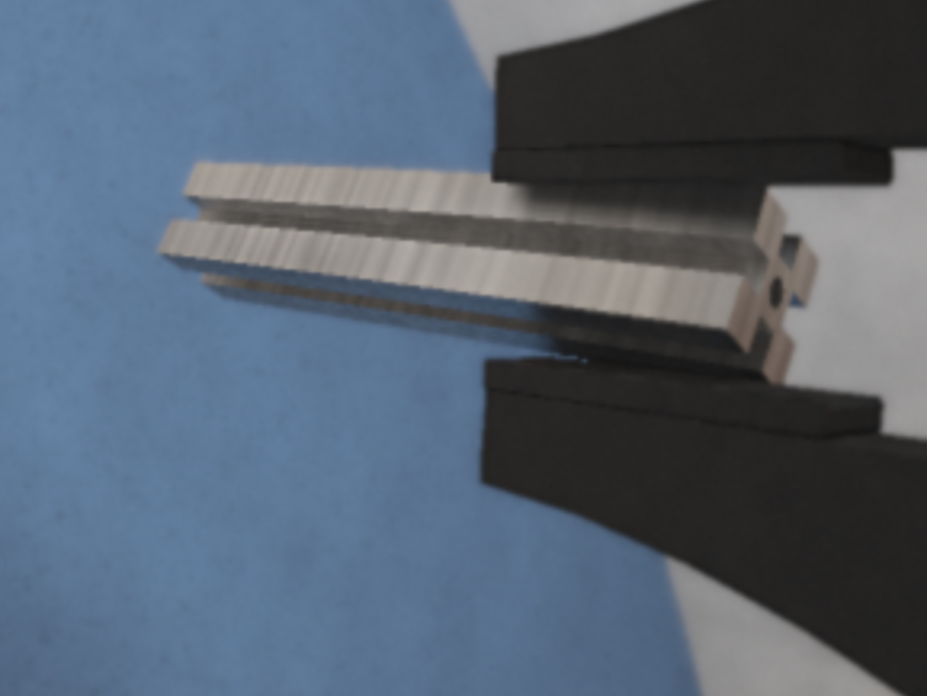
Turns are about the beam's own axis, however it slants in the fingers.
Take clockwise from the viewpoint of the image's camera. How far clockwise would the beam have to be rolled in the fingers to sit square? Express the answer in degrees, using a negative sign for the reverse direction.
-26.1
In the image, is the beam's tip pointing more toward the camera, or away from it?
away
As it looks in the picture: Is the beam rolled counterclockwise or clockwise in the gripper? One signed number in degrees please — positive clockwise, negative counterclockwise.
26.1
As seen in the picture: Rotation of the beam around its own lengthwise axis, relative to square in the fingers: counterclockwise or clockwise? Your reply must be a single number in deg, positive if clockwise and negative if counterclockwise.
26.1
